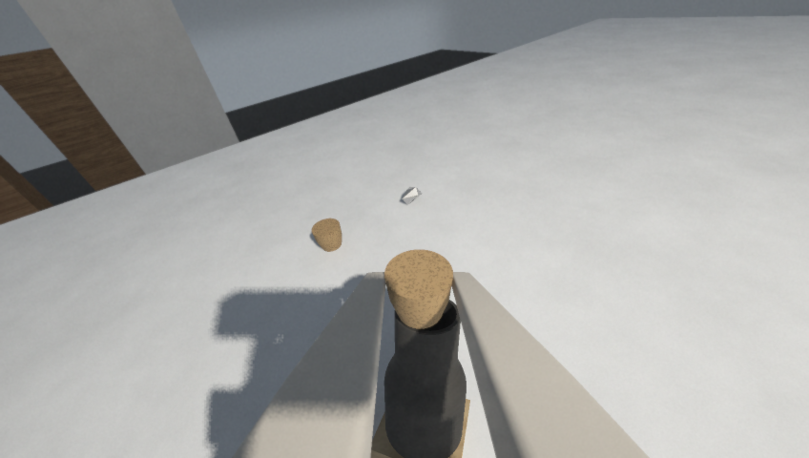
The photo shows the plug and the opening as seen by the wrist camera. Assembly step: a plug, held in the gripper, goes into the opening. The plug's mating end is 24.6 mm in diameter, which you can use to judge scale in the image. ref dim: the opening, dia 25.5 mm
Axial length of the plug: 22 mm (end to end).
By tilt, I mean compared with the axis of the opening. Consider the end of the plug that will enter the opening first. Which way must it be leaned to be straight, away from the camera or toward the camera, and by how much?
Toward the camera, 16°

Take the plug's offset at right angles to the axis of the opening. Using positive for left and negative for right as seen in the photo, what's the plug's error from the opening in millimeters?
+3.3 mm

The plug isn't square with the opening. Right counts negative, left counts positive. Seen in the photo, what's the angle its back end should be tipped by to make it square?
-2°

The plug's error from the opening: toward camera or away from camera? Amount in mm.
Toward camera, 4.4 mm.

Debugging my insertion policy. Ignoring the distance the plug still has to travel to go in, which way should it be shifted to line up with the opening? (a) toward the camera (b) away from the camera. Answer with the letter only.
b
